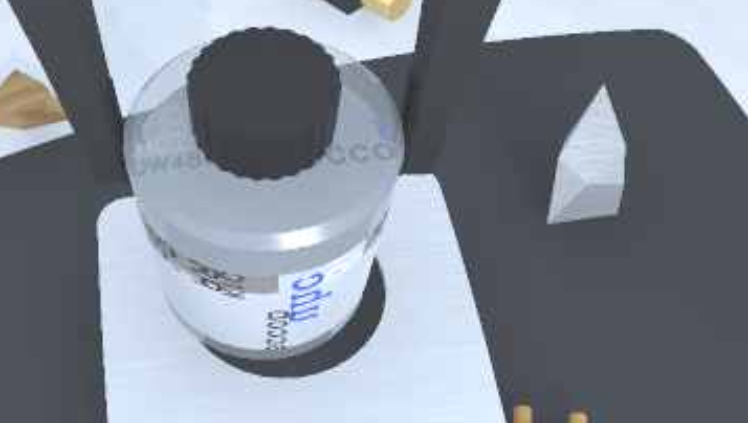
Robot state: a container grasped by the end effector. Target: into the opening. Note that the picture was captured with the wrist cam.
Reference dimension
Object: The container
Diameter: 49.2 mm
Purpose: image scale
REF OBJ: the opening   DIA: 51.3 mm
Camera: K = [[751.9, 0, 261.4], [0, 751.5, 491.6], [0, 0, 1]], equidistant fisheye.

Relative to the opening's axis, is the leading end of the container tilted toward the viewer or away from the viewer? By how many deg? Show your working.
If it were straight, the container would be seen about 32° from end-on
It's seen about 27° from end-on
Its back end leans 32 - 27 = 5° toward the viewer, so its leading end points away from the viewer
So: 5° away
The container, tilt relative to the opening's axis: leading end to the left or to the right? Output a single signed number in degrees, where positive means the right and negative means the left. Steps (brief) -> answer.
Leading end at (263, 266)
50 mm back along its center line: (263, 145)
If it were straight, that would be at (256, 125)
The difference has a component of 6.6 px to the right
At about 5.55 px/mm, that's 6.6 / 5.55 = 1.2 mm
Its back end leans asin(1.2 / 50) = 1° that way, so its leading end points to the left
So: -1
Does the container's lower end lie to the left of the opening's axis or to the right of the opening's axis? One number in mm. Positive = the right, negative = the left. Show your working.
Leading end at (263, 266), opening at (283, 284)
Gap along the axis ≈ 8.5 mm
Pushed straight in, it lands at (264, 284)
Its miss has a component of 19.8 px to the left
Scale that way ≈ 4.03 px/mm
Offset = 19.8 / 4.03 = 4.9 mm
So: -4.9
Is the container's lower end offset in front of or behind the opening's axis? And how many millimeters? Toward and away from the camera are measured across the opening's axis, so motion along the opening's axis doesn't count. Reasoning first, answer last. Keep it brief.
Leading end at (263, 266), opening at (283, 284)
Gap along the axis ≈ 8.5 mm
Pushed straight in, it lands at (264, 284)
Its miss has a component of 0.7 px away from the viewer
Scale that way ≈ 3.41 px/mm
Offset = 0.7 / 3.41 = 0.2 mm
So: 0.2 mm behind
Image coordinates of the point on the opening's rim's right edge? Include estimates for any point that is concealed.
(385, 284)
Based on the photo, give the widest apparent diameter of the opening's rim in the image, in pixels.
205
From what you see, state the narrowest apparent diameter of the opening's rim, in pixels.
174
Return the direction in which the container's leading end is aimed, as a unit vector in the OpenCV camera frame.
[0.00, 0.16, 0.99]
